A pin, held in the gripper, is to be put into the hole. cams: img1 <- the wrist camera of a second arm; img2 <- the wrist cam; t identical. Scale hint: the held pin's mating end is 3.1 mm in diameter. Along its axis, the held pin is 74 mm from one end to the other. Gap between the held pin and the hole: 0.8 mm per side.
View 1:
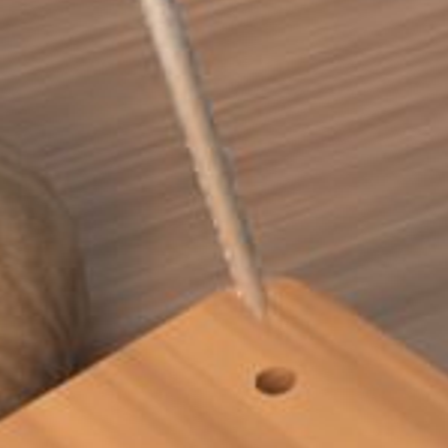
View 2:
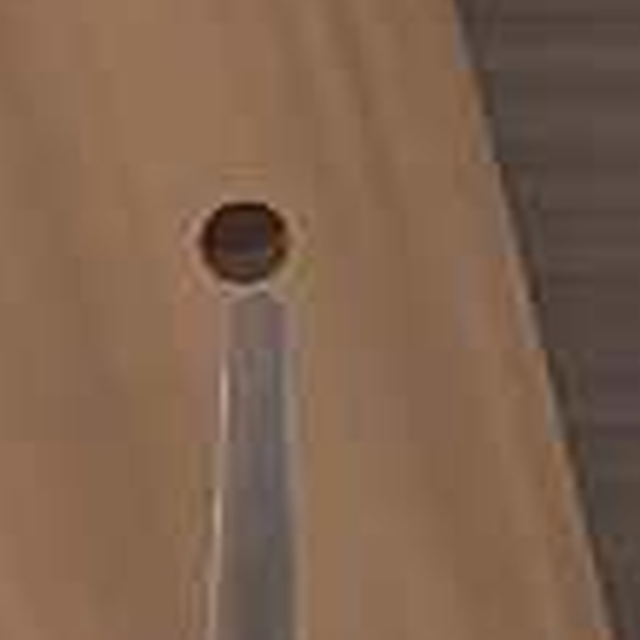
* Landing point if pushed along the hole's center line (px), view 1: [274, 377]
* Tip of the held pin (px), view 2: [258, 293]
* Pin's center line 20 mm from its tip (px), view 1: [212, 167]
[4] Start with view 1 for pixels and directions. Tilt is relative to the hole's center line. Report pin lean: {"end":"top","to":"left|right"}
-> {"end":"top","to":"left"}
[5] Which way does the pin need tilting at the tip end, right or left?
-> Left
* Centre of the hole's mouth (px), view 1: [275, 380]
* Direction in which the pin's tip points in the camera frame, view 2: [0.03, -0.17, 0.99]
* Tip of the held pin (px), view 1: [263, 323]
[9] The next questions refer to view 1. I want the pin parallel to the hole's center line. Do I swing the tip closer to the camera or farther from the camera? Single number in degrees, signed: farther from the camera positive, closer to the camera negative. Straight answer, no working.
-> 2
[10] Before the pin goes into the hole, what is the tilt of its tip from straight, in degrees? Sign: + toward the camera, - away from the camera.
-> +2°
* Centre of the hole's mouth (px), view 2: [244, 242]
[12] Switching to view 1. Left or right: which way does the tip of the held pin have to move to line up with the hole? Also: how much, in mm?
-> 0.1 mm right
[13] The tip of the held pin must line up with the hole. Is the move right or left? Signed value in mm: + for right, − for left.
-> 0.1
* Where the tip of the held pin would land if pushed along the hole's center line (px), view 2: [246, 232]
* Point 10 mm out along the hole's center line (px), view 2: [260, 324]
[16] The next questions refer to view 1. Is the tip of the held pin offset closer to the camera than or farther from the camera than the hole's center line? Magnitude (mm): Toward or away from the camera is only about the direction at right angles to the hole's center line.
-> 0.6 mm farther
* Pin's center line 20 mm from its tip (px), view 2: [256, 467]
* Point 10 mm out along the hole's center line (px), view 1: [261, 310]
